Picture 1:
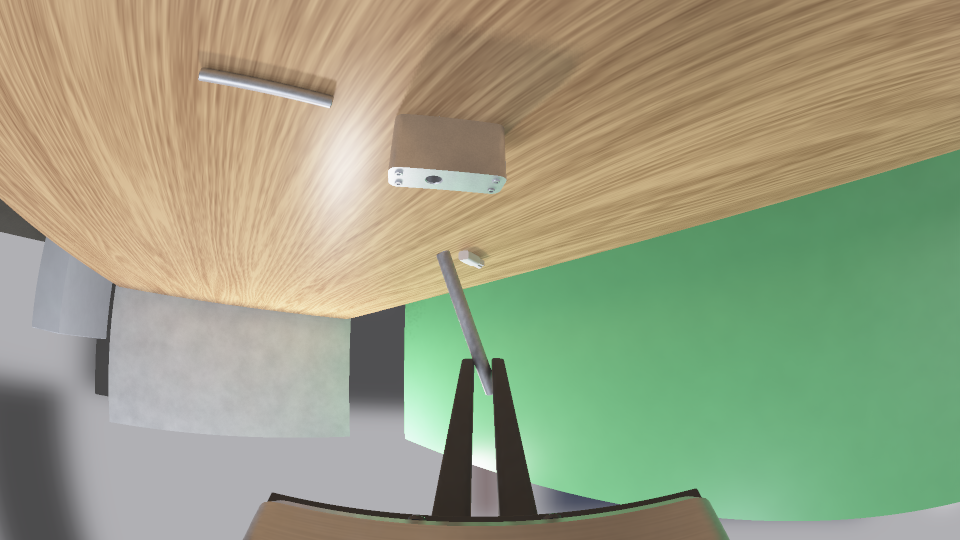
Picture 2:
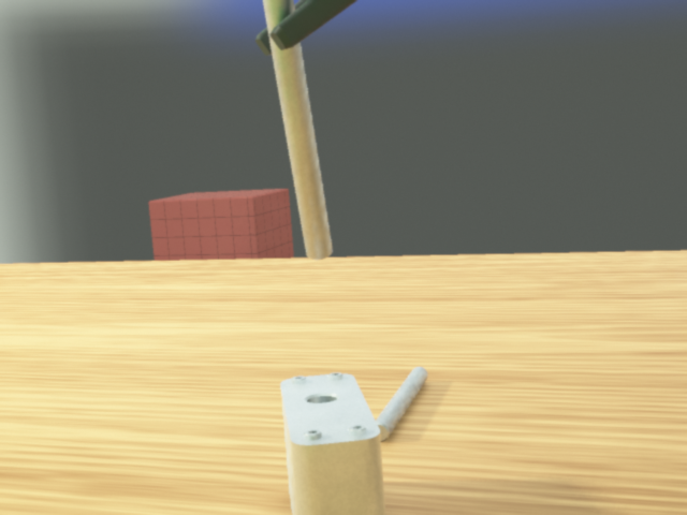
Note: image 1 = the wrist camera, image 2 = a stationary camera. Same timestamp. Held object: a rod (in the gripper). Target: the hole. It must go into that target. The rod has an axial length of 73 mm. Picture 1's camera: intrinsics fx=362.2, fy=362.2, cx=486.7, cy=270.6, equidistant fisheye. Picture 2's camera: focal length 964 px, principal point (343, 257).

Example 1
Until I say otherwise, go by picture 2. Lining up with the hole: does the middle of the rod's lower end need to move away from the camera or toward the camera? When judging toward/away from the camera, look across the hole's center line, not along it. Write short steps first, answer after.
Picture 2: tip at (319, 254), hole at (322, 398)
Picture 1: tip at (442, 252), hole at (433, 180)
Let g be the gap along the axis, d the offset away from picture 2's camera, and s the offset to the right in picture 2
s ≈ 2.3 mm
In picture 2 it looks 36.8 mm out along the axis: 0.96 g + 0.28 d = 36.8
In picture 1 it looks 5.8 mm across the axis (right is positive): -0.99 d + 0.15 s = 5.8
Solving: g = 39.9 mm, d = -5.5 mm
So: Away
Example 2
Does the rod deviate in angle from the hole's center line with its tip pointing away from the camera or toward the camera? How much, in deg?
Away, 21°
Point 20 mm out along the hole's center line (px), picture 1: (432, 214)
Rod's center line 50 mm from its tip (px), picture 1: (476, 350)
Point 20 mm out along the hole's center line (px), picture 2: (316, 325)
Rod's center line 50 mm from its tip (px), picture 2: (289, 70)
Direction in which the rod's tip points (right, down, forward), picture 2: [0.13, 0.86, 0.49]
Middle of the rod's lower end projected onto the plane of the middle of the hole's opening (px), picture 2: (331, 403)
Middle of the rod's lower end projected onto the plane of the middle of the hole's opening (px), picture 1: (444, 179)
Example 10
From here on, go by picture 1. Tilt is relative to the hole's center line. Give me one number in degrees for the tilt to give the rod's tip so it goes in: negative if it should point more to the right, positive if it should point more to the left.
-20°
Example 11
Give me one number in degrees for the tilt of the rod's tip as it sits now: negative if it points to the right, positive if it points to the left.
+20°
